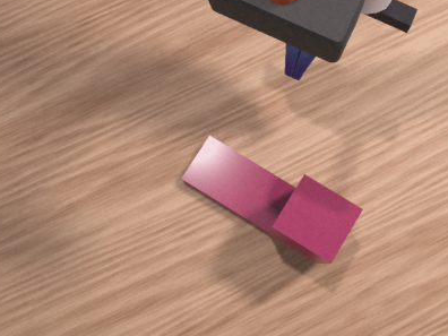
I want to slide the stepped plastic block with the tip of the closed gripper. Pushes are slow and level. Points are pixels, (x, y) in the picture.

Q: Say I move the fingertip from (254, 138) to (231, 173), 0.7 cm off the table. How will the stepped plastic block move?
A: It slides, and turns counterclockwise by about 15° (seen from above).
